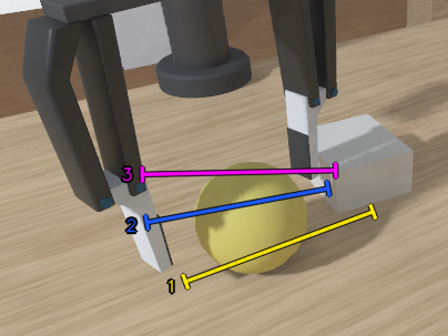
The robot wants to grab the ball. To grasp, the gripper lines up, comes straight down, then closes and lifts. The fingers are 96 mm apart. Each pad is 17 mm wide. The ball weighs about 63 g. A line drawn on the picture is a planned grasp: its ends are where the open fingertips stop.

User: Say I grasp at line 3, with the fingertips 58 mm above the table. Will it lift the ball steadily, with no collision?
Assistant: No
